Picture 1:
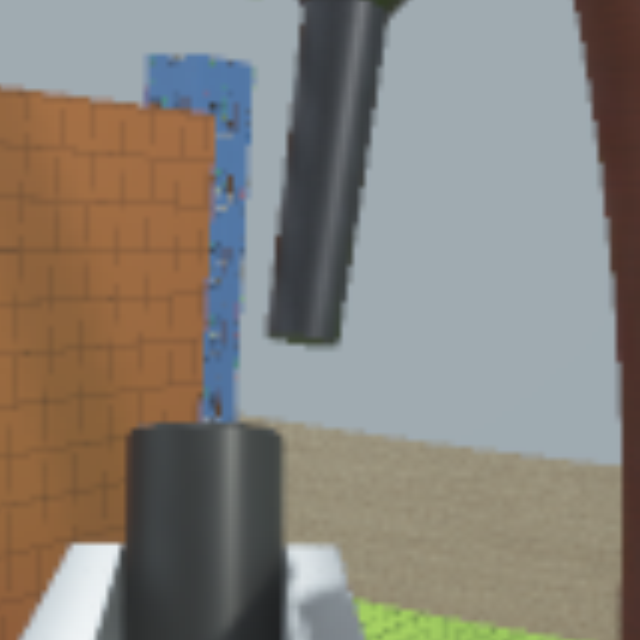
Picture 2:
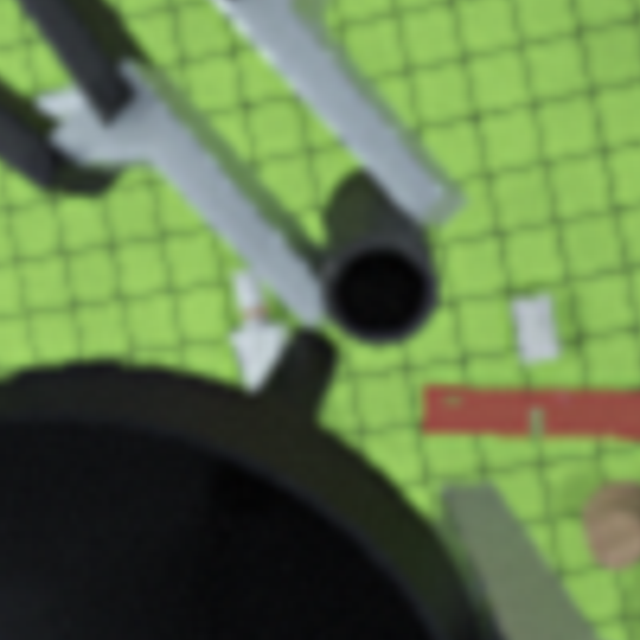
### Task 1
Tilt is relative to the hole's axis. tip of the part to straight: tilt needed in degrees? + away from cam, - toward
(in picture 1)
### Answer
-6°
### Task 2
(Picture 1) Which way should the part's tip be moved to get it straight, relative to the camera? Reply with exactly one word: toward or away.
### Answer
toward
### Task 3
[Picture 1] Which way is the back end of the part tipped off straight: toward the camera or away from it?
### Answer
The back end is tipped toward the camera.
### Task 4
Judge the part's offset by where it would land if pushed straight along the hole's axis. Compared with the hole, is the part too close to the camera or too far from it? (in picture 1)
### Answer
Too close
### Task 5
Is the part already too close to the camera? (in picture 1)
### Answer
Yes
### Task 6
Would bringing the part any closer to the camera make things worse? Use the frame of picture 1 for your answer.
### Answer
Yes
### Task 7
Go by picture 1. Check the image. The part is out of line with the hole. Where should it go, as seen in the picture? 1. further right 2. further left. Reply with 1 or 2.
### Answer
2
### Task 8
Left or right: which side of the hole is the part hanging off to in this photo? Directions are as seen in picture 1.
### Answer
right
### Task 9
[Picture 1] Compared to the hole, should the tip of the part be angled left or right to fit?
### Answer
Right.
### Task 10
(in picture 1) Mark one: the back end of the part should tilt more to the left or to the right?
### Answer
left
